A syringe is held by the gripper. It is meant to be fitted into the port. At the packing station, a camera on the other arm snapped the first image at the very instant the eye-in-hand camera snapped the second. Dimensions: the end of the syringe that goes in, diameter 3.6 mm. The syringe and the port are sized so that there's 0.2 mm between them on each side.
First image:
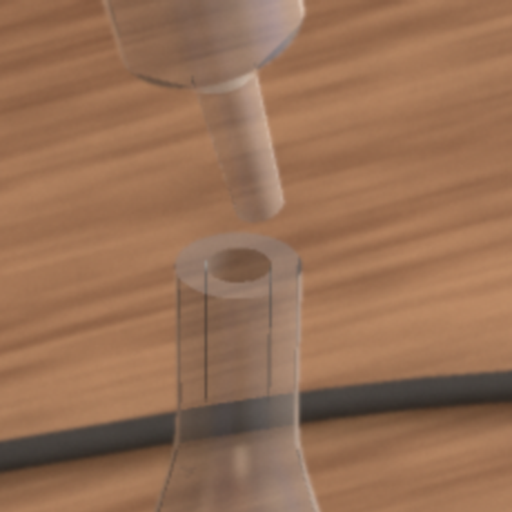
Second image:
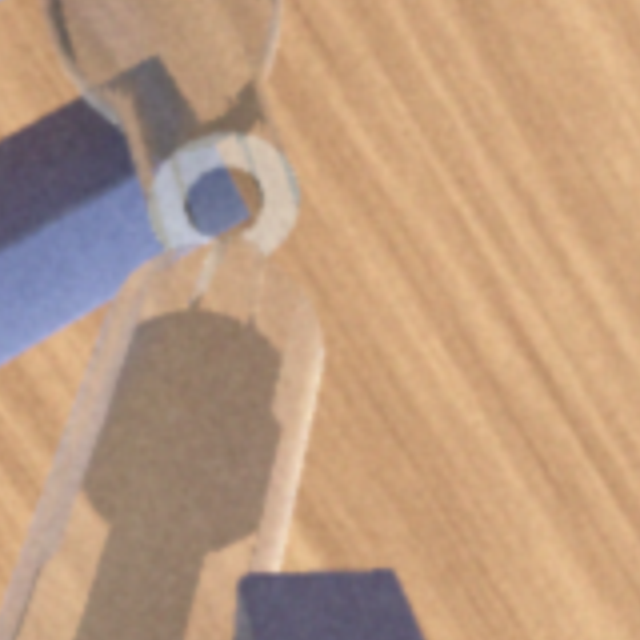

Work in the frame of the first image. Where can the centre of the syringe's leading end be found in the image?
(259, 205)
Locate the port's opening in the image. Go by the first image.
(238, 265)
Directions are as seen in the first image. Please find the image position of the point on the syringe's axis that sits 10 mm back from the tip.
(220, 65)
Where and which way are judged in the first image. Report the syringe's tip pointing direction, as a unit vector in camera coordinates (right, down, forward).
[0.23, 0.63, 0.74]
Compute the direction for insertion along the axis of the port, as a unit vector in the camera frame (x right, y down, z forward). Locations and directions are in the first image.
[0.00, 0.76, 0.65]
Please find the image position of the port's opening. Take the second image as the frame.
(224, 202)
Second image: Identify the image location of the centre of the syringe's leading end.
(236, 264)
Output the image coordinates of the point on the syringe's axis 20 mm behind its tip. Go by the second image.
(195, 405)
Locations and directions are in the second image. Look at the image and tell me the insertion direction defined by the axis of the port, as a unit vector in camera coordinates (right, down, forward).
[-0.09, -0.56, 0.83]
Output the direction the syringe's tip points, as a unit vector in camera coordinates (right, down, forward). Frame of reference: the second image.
[0.15, -0.42, 0.90]
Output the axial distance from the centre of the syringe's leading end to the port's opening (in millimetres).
4.2
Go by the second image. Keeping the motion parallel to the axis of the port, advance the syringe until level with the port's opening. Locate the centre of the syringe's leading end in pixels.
(224, 225)
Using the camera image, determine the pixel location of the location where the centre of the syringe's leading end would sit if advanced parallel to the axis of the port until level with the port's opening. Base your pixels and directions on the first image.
(258, 268)
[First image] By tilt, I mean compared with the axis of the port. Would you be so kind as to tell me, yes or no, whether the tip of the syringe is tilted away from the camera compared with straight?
Yes
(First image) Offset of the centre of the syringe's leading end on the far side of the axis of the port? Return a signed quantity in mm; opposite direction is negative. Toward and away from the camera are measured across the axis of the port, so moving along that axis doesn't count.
-0.4
